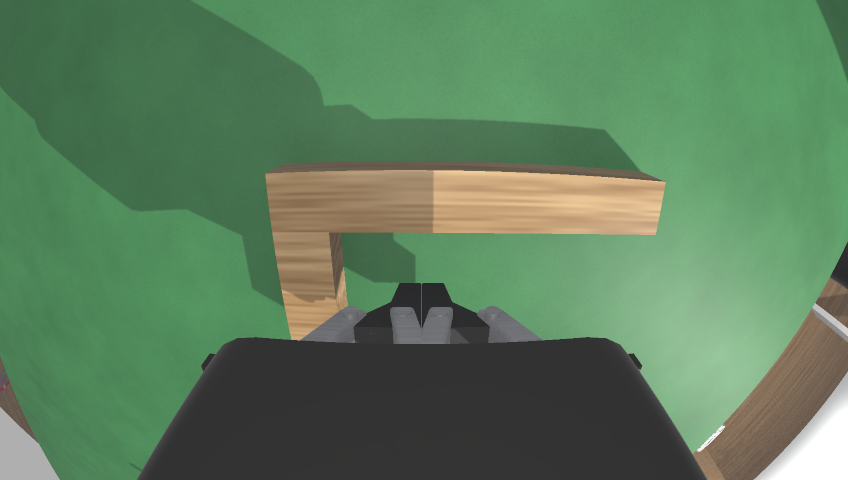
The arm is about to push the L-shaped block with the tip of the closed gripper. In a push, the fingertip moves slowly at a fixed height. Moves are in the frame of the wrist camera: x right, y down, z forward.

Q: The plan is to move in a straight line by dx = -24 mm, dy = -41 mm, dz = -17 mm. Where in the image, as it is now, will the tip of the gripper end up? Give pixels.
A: (341, 169)

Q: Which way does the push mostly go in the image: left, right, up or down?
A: up

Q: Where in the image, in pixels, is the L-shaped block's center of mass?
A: (432, 218)

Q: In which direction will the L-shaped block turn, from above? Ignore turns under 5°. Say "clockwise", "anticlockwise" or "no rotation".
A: clockwise

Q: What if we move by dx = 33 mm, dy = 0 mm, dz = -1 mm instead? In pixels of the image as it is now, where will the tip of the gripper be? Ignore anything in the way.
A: (517, 296)
